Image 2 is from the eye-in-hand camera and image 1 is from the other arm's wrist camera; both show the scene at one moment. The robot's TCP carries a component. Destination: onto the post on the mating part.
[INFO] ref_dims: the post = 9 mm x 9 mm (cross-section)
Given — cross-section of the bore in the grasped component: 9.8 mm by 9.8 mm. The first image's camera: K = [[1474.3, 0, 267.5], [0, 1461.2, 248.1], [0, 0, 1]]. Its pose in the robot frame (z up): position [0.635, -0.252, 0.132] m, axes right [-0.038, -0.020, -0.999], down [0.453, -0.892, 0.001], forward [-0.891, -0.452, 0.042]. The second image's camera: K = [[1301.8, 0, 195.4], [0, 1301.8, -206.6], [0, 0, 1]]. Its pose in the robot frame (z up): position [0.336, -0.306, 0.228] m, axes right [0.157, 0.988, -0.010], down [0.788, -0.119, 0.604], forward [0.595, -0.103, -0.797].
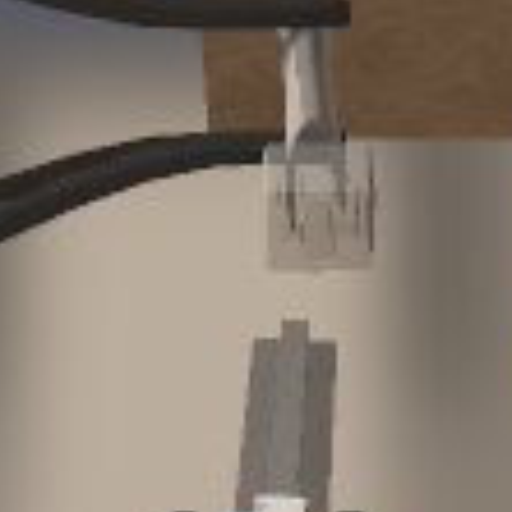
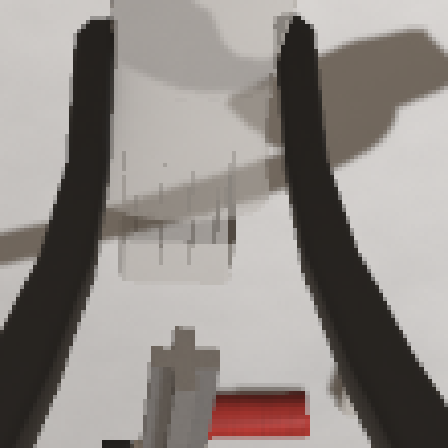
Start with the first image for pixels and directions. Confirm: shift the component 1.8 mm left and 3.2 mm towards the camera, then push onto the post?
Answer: Not yet. Tilt the component's tail end 5° right, pivoting on its leading end. Then make that move, and slide it straight on.
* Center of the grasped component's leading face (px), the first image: [319, 231]
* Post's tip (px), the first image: [295, 349]
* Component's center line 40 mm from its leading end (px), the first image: [306, 54]
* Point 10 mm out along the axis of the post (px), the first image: [300, 287]
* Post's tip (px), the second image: [185, 357]
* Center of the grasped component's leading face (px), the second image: [174, 234]
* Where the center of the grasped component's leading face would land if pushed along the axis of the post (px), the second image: [160, 345]
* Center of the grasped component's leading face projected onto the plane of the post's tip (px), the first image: [310, 371]
